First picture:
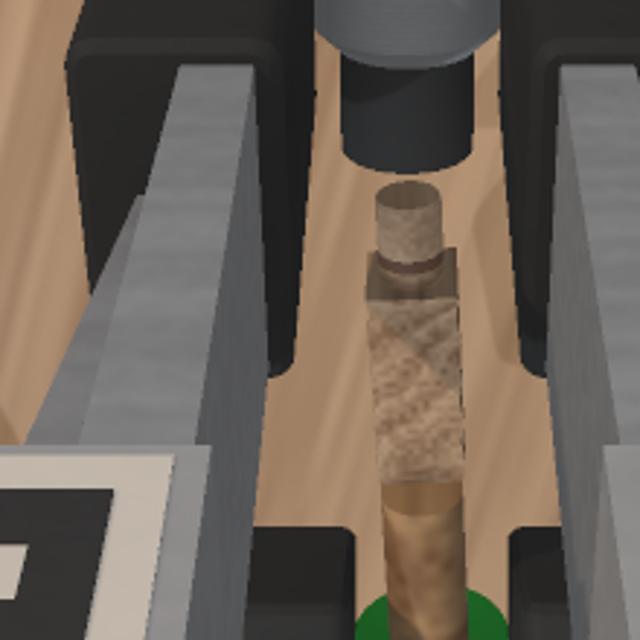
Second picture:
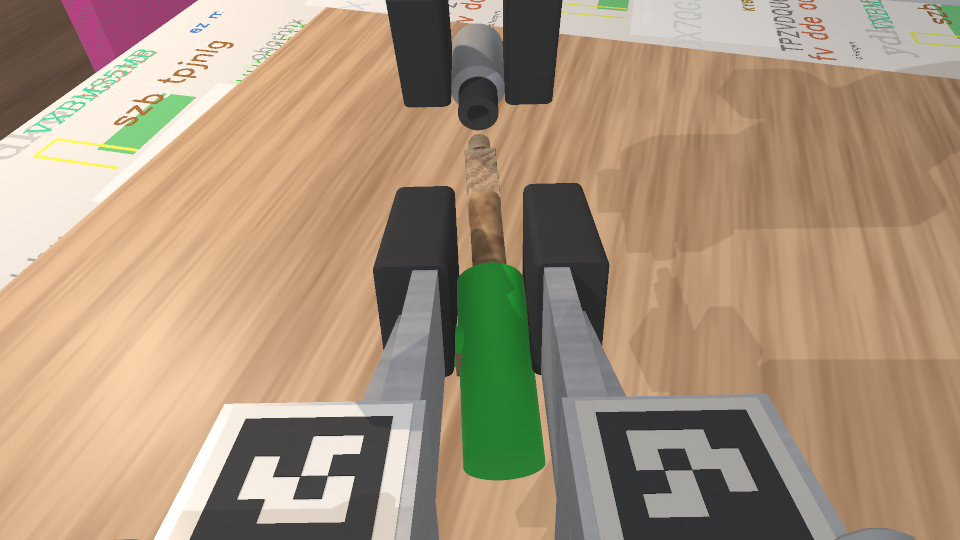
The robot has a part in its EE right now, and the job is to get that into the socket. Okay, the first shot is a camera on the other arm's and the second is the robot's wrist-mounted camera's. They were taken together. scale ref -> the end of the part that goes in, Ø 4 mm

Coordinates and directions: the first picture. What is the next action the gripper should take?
Swing the part's back end 2.6° to the left, pivoting on its leading end. Move the part 2.9 mm toward the viewer. Then push it straight in.
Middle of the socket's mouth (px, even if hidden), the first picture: [407, 145]
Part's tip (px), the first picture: [407, 194]
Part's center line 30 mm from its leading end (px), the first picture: [428, 598]
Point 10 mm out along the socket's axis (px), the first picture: [407, 298]
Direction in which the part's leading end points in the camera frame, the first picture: [-0.05, -0.92, -0.38]
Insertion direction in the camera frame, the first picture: [0.00, -0.93, -0.37]
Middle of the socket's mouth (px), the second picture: [478, 114]
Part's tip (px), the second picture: [479, 142]
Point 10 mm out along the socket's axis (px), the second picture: [478, 149]
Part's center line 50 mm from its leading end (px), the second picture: [497, 383]
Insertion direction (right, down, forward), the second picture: [-0.01, -0.78, 0.62]
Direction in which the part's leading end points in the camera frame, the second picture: [-0.05, -0.79, 0.61]
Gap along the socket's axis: 4.5 mm
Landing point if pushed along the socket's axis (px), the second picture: [478, 126]
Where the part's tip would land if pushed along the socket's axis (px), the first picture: [407, 125]
